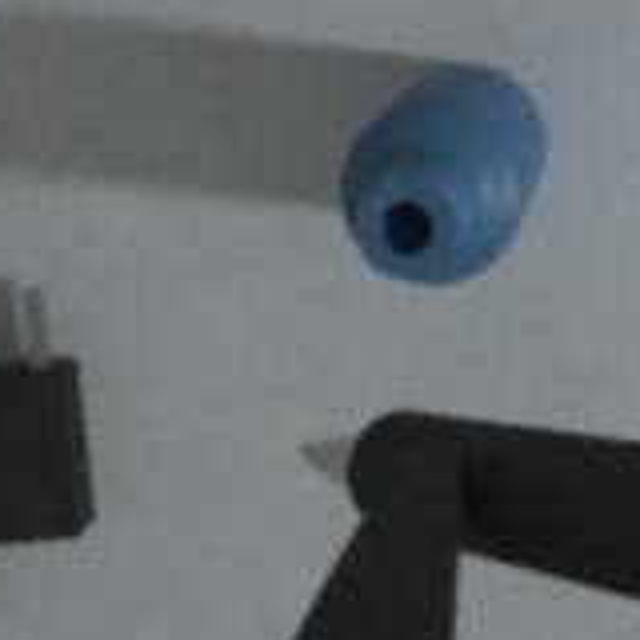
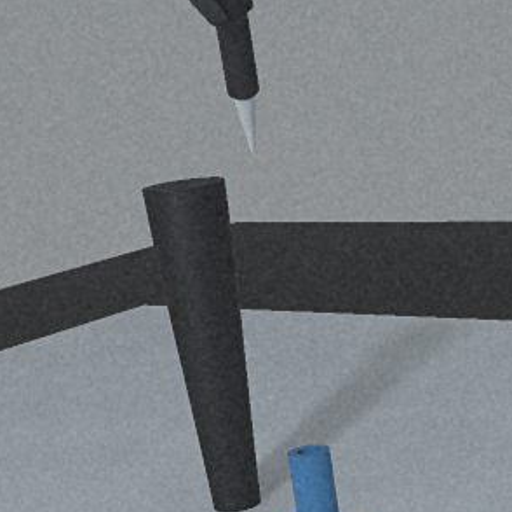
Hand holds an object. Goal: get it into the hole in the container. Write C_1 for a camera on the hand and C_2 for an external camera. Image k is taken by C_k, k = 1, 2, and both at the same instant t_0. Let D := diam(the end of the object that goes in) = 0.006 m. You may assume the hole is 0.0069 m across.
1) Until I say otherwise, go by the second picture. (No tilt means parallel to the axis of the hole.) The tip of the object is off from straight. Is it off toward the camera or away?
away
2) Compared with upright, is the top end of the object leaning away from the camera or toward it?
toward
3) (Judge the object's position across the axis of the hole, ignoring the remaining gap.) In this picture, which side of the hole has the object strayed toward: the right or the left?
It has strayed toward the left.
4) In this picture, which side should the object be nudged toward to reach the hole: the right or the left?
It should be nudged toward the right.
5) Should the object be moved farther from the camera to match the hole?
Yes
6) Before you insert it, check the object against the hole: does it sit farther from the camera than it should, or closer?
Closer
